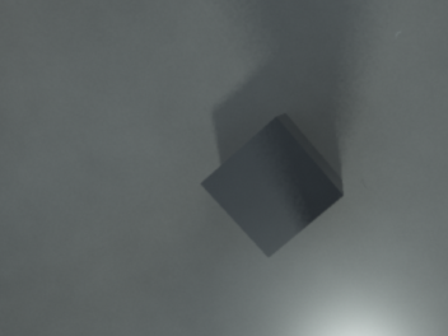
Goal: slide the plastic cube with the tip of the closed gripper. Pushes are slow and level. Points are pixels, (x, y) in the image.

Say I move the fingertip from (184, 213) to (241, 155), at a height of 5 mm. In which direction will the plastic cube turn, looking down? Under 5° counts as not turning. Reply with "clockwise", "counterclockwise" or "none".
clockwise
